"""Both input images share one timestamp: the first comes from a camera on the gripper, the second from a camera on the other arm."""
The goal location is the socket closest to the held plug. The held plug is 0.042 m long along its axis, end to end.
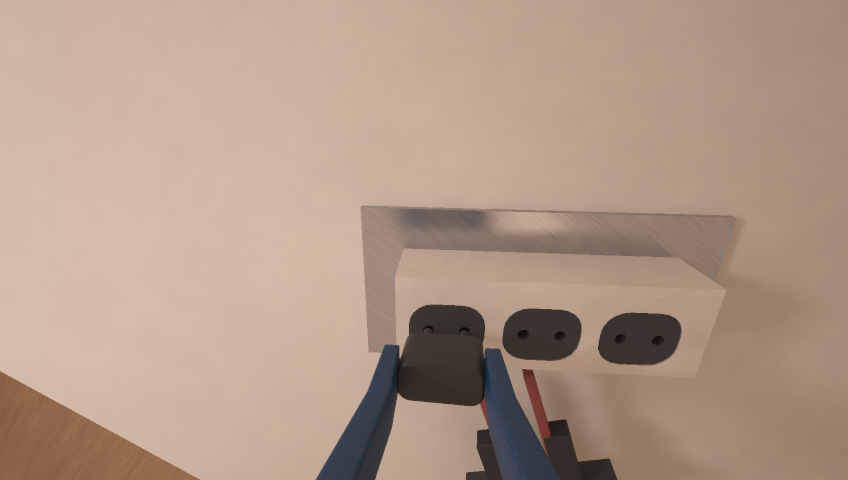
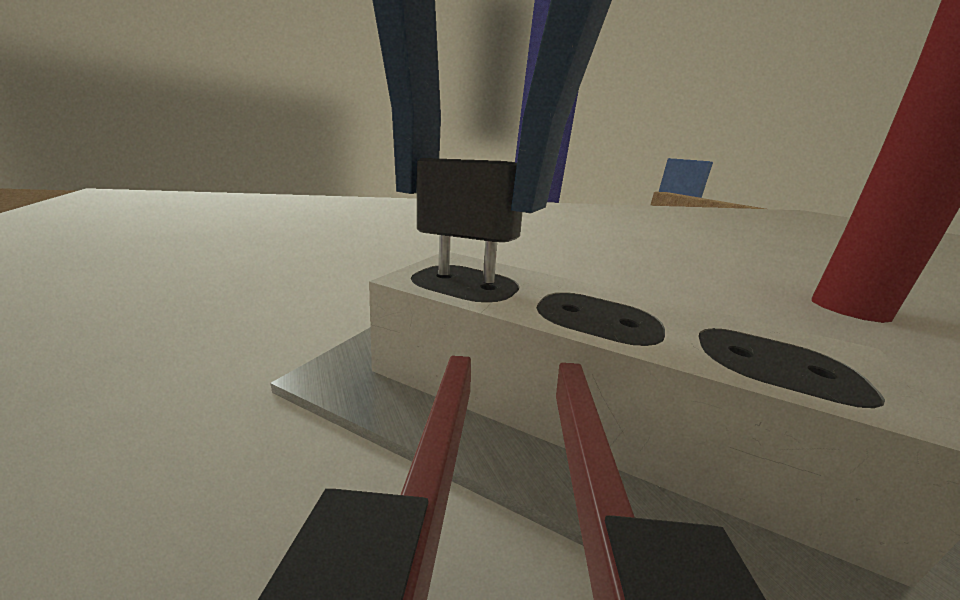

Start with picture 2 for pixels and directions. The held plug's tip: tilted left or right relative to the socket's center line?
Right

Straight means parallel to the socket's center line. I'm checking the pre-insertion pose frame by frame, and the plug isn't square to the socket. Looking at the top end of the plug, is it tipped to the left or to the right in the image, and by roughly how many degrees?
To the left, about 2°
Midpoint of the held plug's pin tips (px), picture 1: (446, 332)
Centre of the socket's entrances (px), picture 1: (446, 331)
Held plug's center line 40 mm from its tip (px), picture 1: (440, 383)
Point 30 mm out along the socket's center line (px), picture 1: (446, 371)
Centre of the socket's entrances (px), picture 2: (465, 281)
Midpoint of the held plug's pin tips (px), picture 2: (465, 278)
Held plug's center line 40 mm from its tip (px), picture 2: (471, 167)
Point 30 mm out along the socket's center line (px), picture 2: (472, 200)
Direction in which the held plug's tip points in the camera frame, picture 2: [-0.06, 0.95, 0.30]
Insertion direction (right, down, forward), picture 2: [-0.09, 0.92, 0.39]
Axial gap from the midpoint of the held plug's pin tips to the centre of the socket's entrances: 1 mm
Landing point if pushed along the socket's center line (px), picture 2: (465, 281)
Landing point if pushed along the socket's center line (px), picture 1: (446, 331)
